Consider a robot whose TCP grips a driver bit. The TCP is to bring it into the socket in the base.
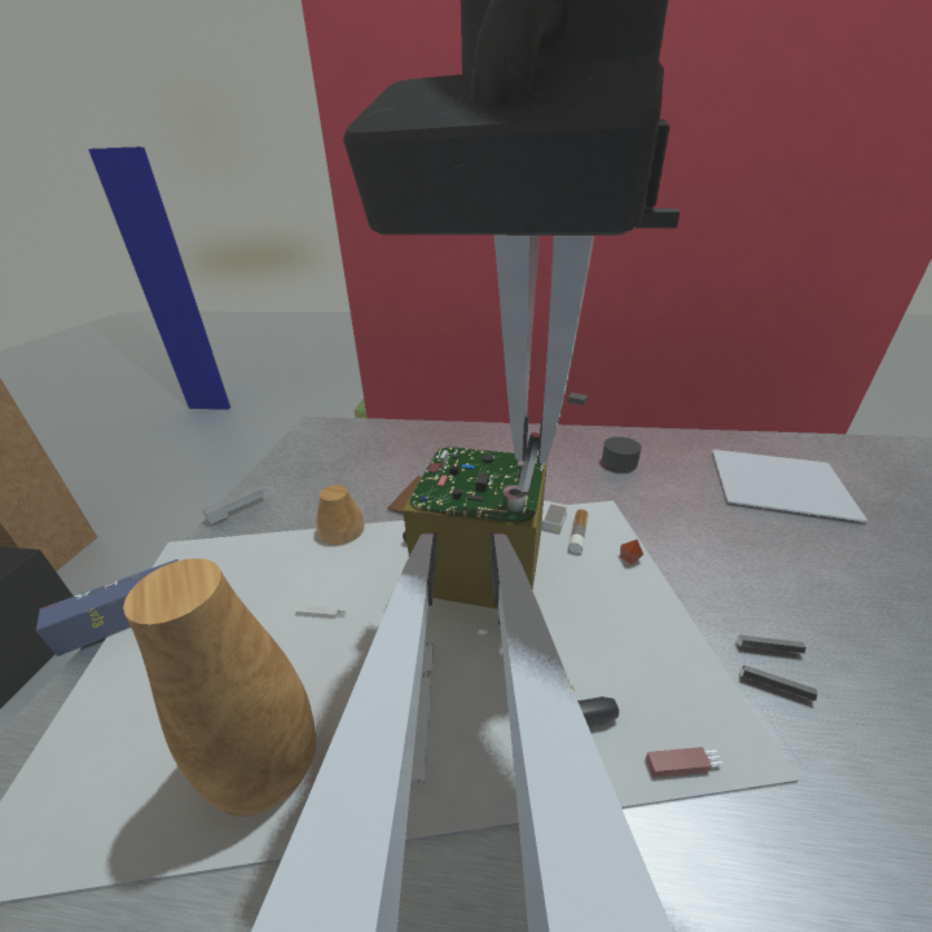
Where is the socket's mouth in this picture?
[514, 492]
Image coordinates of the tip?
[523, 489]
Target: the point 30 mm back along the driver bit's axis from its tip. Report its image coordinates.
[534, 443]
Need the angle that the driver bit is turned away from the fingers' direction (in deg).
11°
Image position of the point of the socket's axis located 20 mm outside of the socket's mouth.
[515, 463]
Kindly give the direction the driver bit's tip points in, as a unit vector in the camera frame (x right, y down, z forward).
[-0.14, 0.87, 0.46]
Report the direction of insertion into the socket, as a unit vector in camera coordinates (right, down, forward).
[0.03, 0.84, 0.54]
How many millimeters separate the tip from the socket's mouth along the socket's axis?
2.1 mm
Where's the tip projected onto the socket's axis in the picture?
[514, 489]
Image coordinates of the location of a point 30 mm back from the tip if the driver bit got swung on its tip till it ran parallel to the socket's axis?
[525, 445]
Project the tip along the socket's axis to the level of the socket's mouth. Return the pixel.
[523, 492]
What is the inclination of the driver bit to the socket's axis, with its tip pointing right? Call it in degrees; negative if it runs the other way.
-9
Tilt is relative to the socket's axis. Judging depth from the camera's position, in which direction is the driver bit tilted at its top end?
Away from the camera's position
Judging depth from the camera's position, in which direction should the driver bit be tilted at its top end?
Toward the camera's position
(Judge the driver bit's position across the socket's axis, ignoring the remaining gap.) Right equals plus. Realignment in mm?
-4.9 mm
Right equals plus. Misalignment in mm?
4.9 mm
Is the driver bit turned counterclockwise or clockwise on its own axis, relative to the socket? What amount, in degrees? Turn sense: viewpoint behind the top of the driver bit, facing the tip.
Hard to tell from this view: probably between 33° clockwise and 9° counterclockwise. I'd look again from closer, or from another side.
